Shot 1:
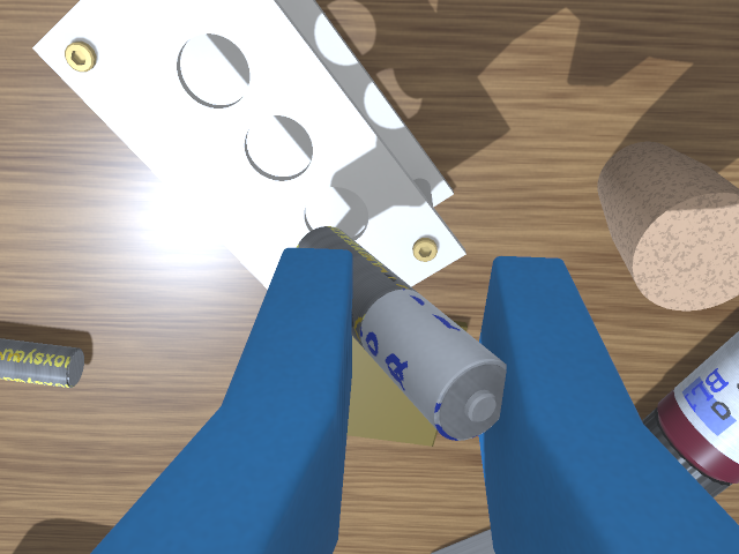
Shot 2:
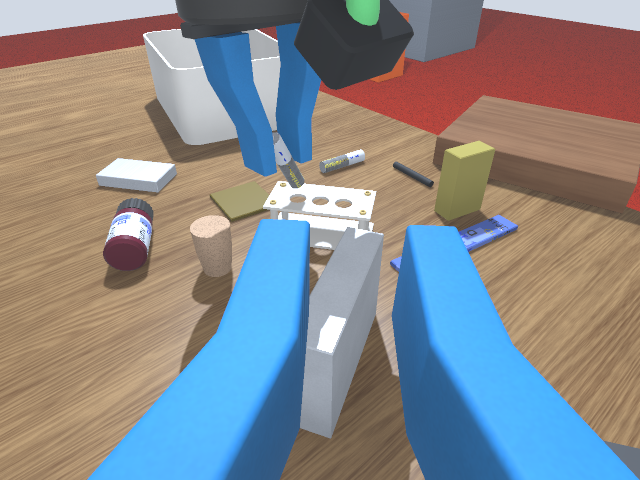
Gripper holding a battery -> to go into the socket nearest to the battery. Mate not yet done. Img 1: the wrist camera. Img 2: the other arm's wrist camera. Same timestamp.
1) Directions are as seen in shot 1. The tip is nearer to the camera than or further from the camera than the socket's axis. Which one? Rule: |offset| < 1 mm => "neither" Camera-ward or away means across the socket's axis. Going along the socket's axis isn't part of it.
further
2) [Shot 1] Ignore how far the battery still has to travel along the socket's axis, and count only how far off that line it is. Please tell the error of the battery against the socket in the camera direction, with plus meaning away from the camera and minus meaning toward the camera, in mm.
+2 mm
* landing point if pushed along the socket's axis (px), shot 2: (298, 196)
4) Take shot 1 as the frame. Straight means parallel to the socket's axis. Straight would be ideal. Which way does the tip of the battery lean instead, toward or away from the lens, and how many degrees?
Away from the lens, 11.6°
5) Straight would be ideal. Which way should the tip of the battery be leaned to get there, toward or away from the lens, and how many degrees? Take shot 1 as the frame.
Toward the lens, 11.6°
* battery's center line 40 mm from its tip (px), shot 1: (456, 383)
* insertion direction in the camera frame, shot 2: [0.00, 0.80, 0.60]
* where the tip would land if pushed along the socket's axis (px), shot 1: (328, 225)
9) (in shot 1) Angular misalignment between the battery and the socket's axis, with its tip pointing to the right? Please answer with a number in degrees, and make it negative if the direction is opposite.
-26.5
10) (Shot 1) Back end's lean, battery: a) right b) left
a
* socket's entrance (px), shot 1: (336, 217)
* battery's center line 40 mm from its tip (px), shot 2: (274, 143)
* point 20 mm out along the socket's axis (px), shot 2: (296, 171)
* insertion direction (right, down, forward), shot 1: [0.03, -0.53, 0.85]
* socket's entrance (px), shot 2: (297, 198)
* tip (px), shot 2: (297, 182)
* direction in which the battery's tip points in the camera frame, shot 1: [-0.44, -0.39, 0.81]
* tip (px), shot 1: (322, 255)
